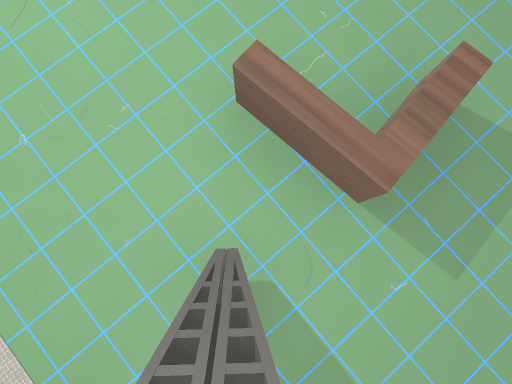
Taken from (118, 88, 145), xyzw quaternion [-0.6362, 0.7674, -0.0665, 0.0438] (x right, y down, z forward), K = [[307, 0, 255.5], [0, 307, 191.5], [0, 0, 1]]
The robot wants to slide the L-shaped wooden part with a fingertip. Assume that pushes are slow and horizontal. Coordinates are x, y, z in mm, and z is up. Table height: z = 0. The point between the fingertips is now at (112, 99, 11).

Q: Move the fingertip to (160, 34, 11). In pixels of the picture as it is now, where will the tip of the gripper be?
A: (347, 130)

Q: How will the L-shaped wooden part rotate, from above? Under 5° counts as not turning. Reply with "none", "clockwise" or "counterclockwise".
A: none

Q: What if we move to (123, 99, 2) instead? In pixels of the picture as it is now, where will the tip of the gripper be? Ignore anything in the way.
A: (224, 235)
